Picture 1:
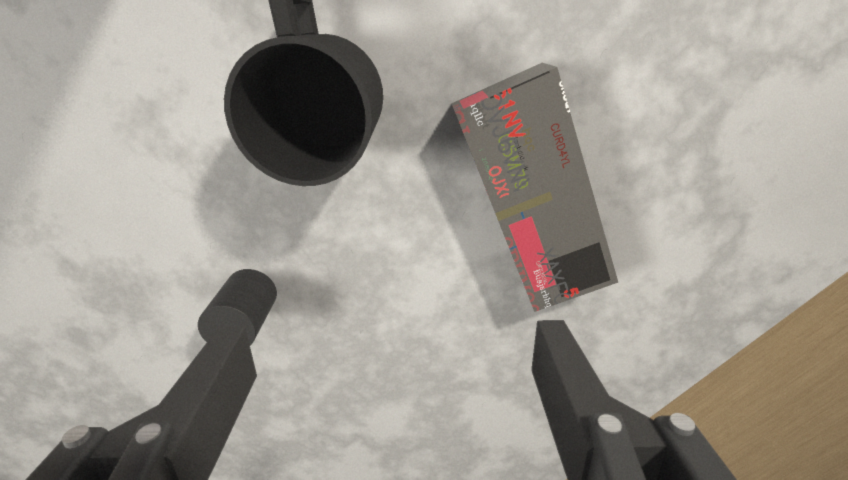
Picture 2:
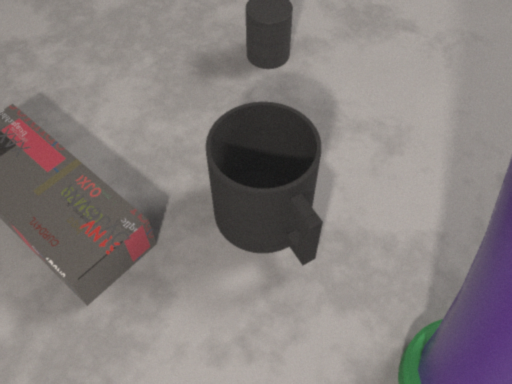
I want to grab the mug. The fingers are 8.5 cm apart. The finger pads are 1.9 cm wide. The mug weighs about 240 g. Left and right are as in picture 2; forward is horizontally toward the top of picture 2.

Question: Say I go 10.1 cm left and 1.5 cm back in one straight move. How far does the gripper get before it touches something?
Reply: All the way
